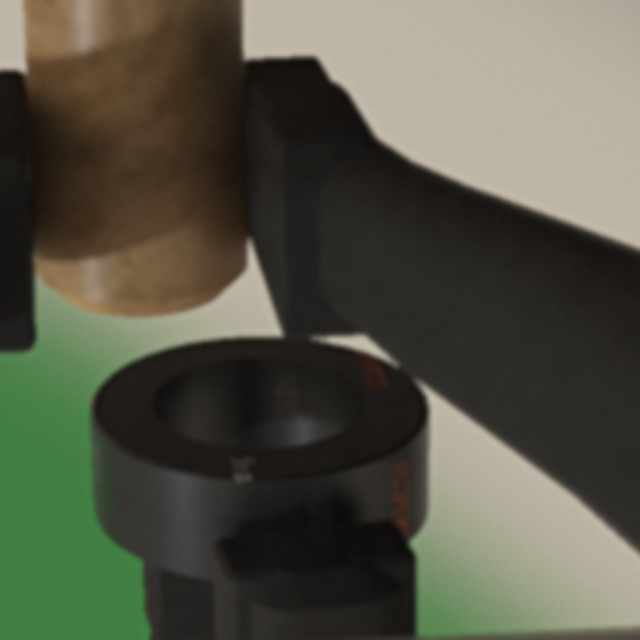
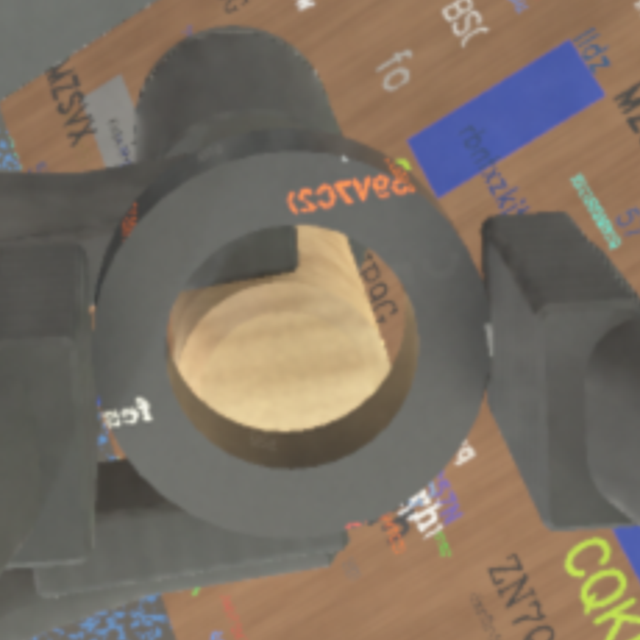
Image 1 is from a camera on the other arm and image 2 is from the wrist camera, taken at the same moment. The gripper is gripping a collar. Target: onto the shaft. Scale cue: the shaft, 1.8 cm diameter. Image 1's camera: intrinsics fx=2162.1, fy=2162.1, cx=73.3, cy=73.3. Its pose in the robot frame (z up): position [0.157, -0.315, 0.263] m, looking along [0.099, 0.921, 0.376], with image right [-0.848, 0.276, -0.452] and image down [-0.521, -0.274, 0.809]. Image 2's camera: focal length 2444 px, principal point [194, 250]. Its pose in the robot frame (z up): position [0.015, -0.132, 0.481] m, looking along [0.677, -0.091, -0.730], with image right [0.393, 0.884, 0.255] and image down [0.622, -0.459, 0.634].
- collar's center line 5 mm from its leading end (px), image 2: [288, 332]
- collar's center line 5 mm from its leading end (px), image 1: [259, 453]

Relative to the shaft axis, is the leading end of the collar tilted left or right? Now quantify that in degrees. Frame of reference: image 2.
0°
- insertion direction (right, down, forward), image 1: [-0.04, -0.96, -0.27]
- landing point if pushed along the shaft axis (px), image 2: [277, 279]

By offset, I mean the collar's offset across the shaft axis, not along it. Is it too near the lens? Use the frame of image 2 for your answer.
Yes

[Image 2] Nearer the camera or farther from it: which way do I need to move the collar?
Farther from it.
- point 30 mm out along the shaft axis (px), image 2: [309, 516]
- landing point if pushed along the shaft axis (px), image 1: [256, 275]
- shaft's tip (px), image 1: [142, 285]

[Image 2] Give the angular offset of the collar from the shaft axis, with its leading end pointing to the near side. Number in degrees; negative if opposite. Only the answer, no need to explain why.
0
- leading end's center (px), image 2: [285, 315]
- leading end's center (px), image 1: [258, 400]
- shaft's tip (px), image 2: [285, 394]
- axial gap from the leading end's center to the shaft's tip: 0.0116 m
